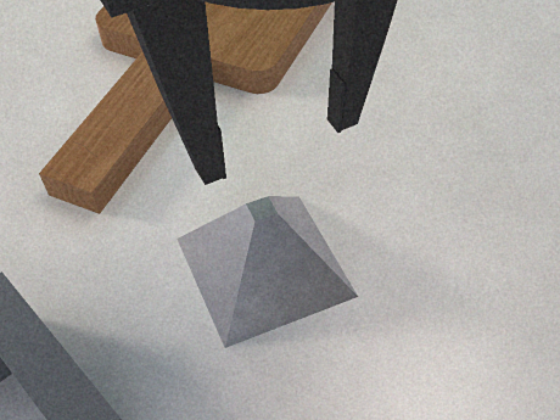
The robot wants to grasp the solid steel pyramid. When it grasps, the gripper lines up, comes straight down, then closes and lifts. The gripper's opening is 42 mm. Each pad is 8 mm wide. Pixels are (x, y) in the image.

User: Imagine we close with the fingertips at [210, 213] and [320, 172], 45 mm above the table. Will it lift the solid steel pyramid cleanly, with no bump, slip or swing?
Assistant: No.
